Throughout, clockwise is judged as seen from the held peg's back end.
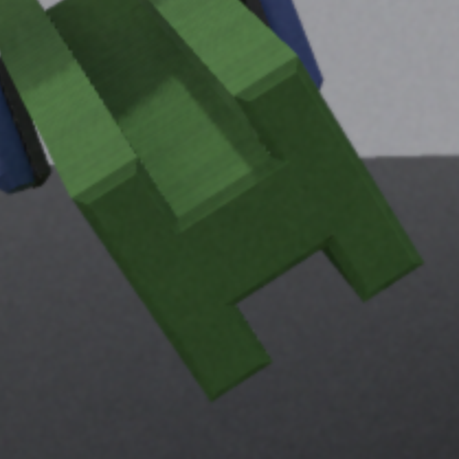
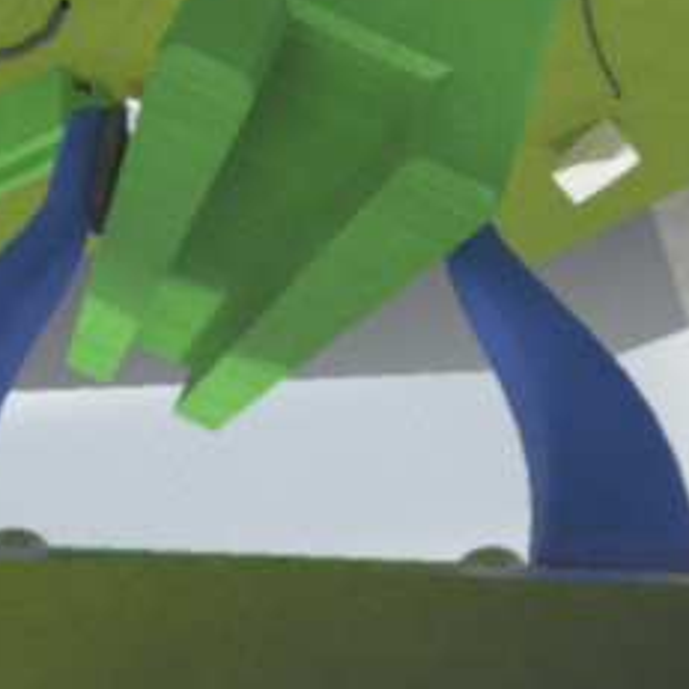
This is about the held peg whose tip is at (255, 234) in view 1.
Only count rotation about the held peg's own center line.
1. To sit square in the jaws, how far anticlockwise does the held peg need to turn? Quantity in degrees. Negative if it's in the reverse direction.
20
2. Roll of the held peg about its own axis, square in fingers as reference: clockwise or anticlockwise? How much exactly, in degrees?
20° clockwise
